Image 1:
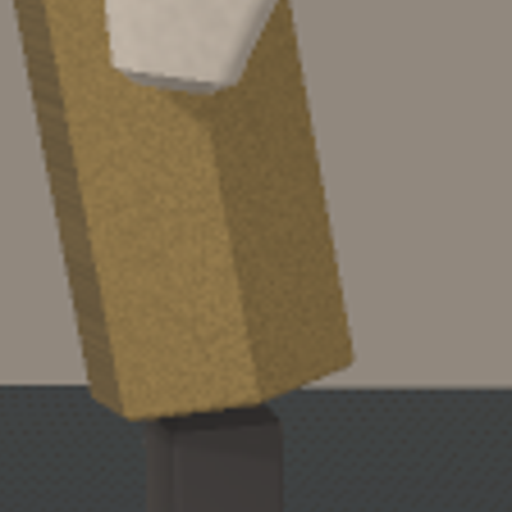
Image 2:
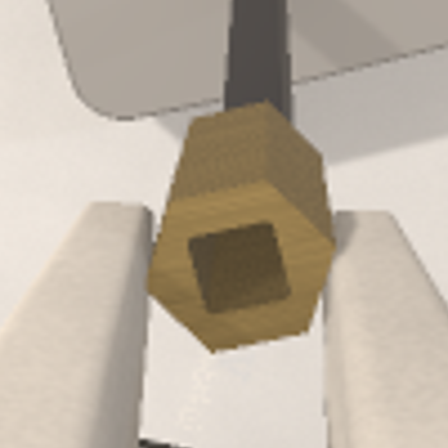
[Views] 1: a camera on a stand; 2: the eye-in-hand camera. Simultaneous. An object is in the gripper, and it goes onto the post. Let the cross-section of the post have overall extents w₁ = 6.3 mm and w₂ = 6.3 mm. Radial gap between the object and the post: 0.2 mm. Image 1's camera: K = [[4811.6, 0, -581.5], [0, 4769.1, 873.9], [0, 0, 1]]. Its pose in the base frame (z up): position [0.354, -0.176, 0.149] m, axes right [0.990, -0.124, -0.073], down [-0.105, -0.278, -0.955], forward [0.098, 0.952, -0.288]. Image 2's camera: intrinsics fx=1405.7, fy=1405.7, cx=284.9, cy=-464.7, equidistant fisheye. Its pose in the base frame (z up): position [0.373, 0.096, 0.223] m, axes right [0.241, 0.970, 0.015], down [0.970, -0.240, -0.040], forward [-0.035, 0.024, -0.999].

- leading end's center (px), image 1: (222, 384)
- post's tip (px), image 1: (212, 401)
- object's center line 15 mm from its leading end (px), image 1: (172, 122)
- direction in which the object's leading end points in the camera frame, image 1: [0.22, 0.94, 0.27]
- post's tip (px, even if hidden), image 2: (258, 161)
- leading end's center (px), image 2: (245, 171)
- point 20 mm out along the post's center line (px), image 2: (258, 252)
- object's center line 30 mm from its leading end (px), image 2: (239, 268)
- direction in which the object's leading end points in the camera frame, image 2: [-0.01, 0.19, 0.98]
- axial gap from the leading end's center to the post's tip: 1.2 mm
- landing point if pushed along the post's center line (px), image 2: (245, 166)
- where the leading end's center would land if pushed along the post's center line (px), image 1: (222, 405)
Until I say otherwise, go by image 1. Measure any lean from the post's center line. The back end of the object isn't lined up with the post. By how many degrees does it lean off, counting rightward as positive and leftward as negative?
-9°
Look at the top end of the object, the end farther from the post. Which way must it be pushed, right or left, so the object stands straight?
Right
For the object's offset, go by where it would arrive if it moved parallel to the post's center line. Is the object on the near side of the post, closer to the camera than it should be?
Yes
